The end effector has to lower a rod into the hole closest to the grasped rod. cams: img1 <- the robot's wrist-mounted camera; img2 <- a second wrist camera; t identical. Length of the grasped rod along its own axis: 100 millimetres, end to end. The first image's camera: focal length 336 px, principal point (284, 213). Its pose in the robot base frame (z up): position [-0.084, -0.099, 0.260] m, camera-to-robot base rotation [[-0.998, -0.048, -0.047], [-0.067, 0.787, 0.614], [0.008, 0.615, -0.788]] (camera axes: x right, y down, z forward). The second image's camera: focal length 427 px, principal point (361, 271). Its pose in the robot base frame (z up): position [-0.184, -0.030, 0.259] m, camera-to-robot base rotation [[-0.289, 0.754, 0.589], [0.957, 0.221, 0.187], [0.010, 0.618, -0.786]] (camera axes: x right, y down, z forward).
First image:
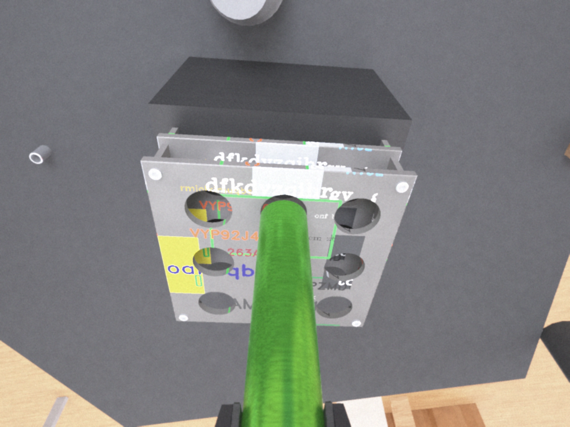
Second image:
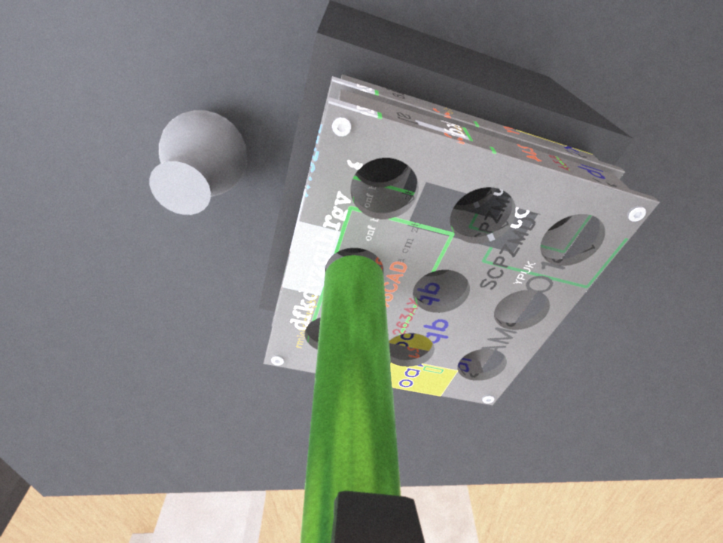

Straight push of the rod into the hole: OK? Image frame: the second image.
Yes. It's lined up and straight, so guide it straight in.
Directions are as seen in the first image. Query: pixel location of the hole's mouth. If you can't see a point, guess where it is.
(283, 213)
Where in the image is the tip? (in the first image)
(283, 216)
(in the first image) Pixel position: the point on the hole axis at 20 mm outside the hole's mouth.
(283, 242)
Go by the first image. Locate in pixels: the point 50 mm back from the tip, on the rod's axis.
(283, 307)
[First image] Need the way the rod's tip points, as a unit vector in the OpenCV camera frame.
[0.00, -0.62, 0.79]
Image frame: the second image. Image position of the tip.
(354, 275)
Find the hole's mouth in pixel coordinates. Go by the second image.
(354, 272)
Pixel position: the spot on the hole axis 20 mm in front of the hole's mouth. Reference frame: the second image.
(353, 309)
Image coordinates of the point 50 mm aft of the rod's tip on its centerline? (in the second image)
(353, 392)
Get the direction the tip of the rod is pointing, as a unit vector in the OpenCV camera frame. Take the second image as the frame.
[-0.01, -0.62, 0.78]
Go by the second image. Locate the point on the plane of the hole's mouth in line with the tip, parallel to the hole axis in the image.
(354, 272)
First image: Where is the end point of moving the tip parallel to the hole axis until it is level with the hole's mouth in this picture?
(283, 213)
